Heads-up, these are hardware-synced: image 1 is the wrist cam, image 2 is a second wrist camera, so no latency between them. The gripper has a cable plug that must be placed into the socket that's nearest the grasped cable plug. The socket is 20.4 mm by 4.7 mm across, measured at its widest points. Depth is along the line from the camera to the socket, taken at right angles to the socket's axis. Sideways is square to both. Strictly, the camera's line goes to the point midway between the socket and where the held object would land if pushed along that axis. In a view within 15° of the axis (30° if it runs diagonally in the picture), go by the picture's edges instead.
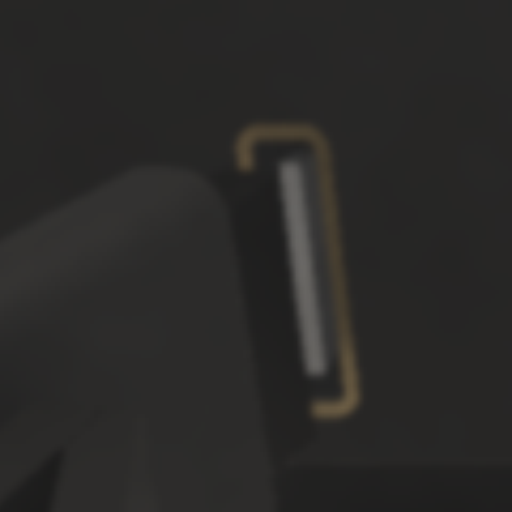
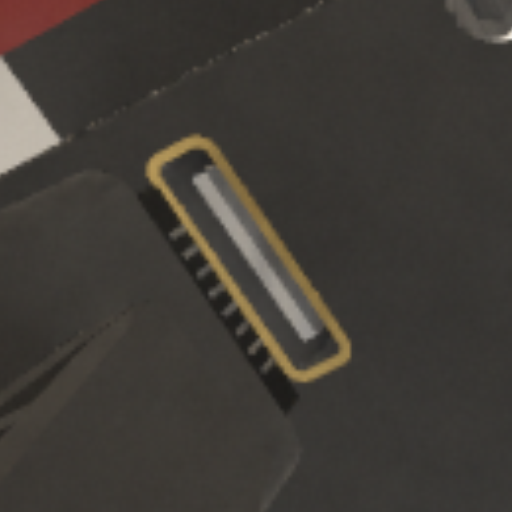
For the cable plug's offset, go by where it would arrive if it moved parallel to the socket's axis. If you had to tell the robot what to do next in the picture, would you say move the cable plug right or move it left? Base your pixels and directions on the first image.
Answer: I'd say move it left.
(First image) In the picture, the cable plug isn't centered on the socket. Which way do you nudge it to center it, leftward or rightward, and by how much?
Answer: Leftward, 0.7 mm
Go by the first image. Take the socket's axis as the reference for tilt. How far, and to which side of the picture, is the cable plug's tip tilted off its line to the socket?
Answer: 10° to the right
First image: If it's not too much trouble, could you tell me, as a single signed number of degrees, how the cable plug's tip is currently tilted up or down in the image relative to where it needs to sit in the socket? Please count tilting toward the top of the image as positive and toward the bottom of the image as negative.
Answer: +2°
